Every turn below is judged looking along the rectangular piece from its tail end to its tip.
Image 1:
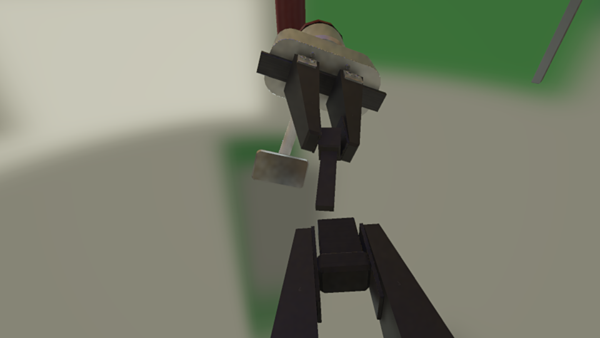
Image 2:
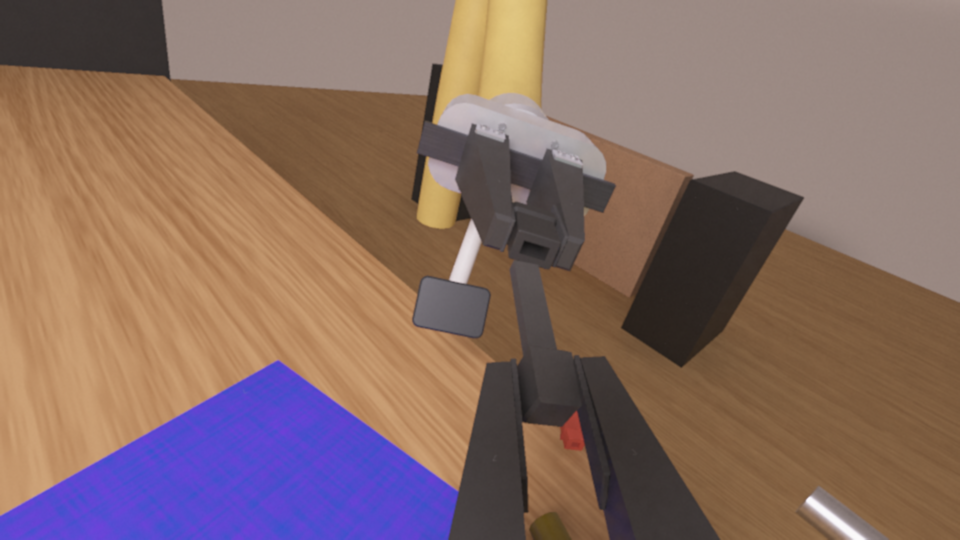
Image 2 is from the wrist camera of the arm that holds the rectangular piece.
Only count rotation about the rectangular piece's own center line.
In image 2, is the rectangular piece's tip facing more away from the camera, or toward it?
Away
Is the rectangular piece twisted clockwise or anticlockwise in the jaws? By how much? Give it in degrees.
Clockwise, 22°
